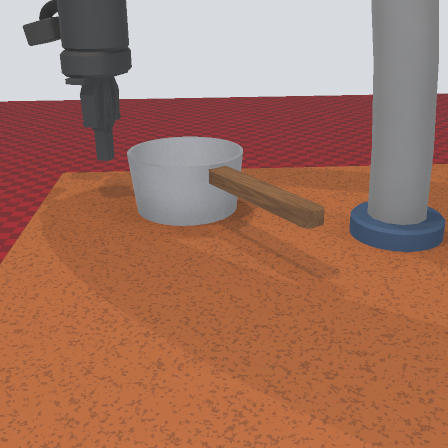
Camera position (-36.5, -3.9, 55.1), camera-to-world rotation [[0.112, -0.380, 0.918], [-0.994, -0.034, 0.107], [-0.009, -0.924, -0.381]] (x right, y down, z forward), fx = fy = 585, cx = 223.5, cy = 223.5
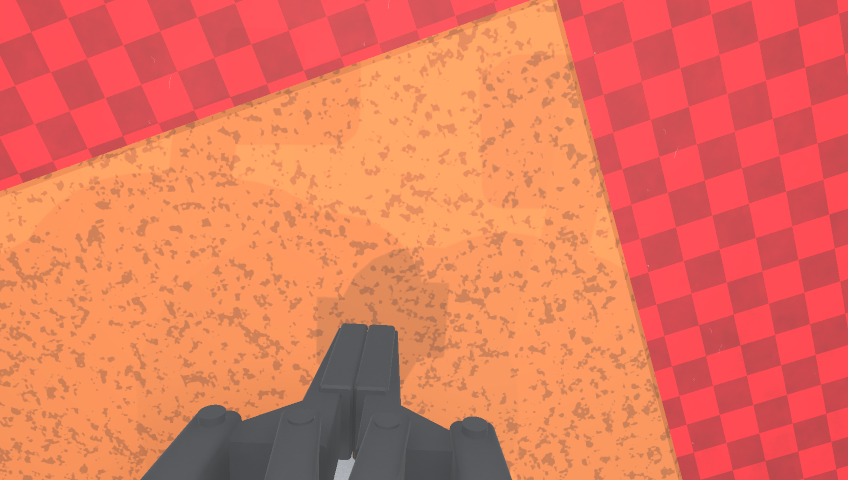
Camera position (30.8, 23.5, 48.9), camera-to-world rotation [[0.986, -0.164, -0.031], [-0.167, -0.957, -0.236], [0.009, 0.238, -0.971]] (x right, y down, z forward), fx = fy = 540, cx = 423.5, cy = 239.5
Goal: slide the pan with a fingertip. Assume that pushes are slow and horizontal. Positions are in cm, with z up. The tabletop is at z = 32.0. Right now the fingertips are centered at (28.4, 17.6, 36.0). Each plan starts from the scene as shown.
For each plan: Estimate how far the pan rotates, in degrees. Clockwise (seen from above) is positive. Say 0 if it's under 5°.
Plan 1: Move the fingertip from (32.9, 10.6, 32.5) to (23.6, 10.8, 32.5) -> -44
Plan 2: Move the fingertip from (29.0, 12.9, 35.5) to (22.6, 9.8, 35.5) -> -26
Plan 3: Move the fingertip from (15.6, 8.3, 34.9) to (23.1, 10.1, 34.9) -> 38
